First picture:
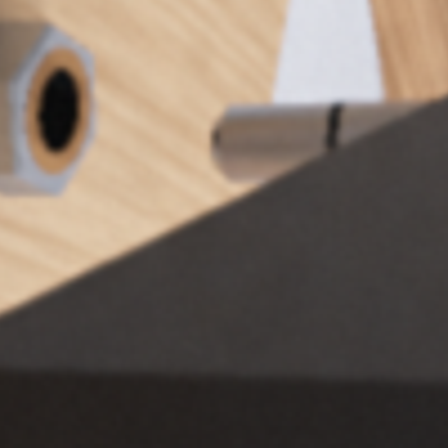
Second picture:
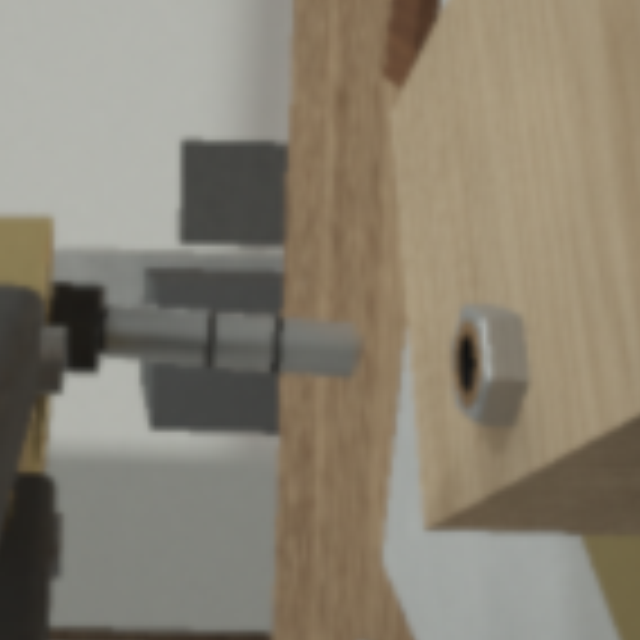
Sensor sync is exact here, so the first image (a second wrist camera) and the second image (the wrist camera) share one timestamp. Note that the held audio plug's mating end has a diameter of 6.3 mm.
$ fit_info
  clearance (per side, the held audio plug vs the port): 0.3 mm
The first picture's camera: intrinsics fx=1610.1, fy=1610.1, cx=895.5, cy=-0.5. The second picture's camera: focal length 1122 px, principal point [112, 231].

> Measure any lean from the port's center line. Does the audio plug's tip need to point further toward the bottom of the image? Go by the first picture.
No

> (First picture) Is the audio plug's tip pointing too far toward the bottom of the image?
Yes

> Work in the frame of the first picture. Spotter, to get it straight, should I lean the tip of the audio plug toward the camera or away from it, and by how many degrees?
Away from the camera, 6°

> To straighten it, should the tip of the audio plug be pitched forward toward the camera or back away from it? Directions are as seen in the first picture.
The tip should be pitched back away from the camera.

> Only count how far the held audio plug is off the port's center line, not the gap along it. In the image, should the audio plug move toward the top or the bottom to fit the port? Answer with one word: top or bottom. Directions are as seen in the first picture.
top
